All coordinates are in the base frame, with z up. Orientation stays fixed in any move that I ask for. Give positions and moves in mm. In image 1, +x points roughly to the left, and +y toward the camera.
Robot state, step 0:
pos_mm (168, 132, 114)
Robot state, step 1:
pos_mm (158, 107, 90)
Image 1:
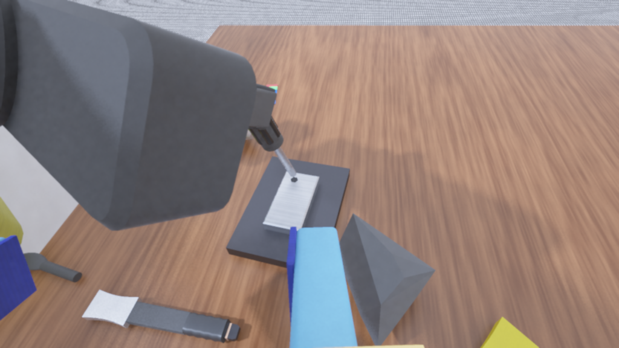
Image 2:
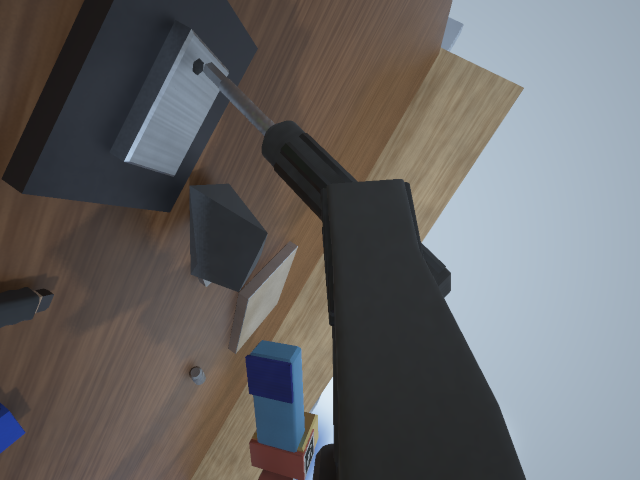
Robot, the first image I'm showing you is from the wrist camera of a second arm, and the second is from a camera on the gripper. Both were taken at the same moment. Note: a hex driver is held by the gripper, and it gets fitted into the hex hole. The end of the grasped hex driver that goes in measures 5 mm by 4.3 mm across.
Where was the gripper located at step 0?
(168, 132, 114)
